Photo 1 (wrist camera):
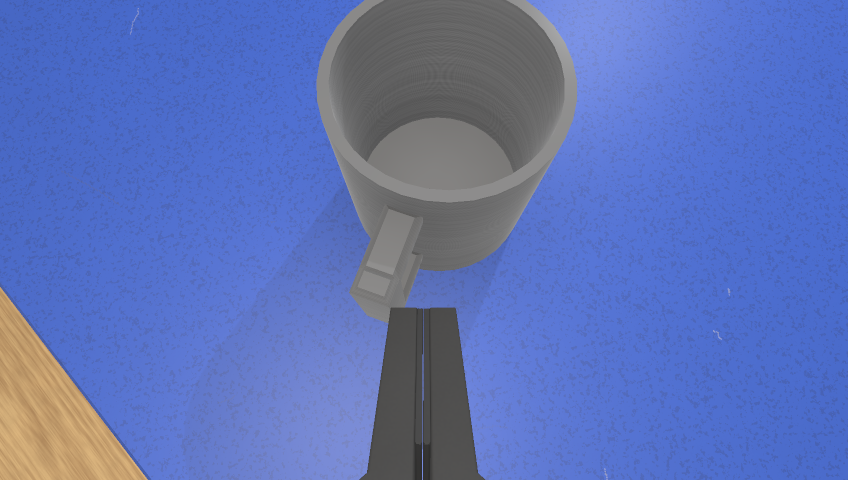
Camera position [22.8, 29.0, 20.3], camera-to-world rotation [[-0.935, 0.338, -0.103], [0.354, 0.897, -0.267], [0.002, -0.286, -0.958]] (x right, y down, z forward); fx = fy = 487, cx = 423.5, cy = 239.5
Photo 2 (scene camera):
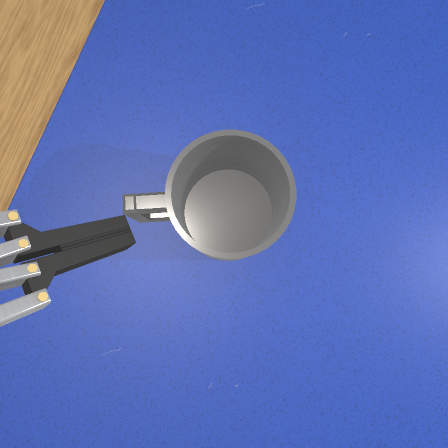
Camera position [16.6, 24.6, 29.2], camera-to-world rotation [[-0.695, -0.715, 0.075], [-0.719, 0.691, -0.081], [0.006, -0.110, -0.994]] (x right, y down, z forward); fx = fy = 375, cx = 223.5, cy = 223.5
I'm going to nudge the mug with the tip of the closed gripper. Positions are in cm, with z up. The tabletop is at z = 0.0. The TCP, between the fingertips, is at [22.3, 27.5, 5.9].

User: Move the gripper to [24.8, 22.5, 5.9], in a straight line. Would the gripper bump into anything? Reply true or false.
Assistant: true
